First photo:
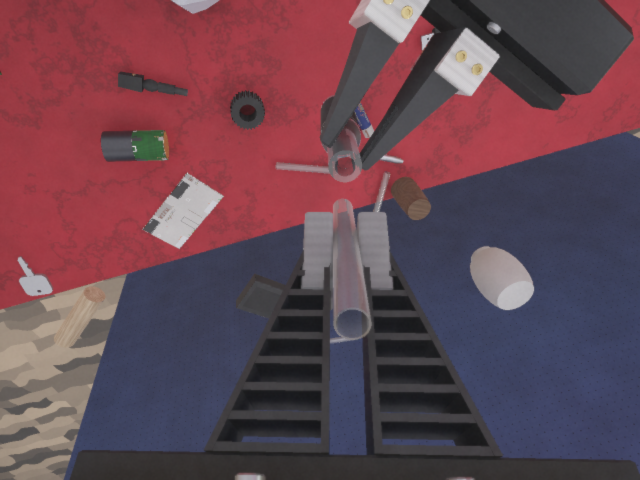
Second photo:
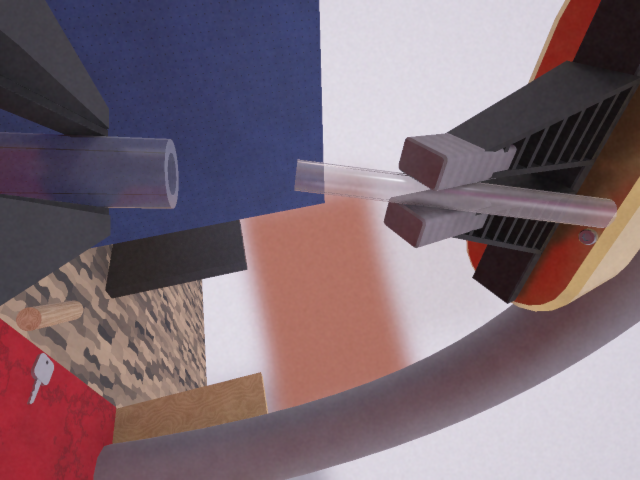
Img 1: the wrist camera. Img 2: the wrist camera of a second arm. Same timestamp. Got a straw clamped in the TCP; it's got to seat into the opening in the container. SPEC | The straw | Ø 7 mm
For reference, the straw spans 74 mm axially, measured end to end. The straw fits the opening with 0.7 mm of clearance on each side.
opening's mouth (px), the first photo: (345, 166)
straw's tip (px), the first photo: (342, 208)
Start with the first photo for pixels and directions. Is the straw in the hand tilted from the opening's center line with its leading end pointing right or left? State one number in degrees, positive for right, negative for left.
0
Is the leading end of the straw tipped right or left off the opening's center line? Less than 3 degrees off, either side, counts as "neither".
neither
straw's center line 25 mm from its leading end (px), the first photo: (344, 232)
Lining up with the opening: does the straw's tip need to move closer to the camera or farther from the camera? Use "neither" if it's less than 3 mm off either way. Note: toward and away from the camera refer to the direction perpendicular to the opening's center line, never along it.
closer
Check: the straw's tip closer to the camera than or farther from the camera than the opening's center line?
farther
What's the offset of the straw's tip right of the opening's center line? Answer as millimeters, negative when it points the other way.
-3.0
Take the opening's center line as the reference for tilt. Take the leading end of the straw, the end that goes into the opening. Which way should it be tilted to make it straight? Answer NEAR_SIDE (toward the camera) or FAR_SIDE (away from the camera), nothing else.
NEAR_SIDE
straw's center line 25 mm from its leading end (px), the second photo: (404, 188)
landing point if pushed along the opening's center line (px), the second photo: (177, 172)
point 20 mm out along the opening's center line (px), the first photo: (348, 186)
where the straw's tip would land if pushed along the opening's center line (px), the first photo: (339, 180)
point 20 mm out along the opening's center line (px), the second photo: (274, 176)
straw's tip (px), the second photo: (296, 175)
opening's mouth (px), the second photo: (172, 174)
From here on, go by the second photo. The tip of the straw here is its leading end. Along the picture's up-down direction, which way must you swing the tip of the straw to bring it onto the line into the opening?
Downward
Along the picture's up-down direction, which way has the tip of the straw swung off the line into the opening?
Upward
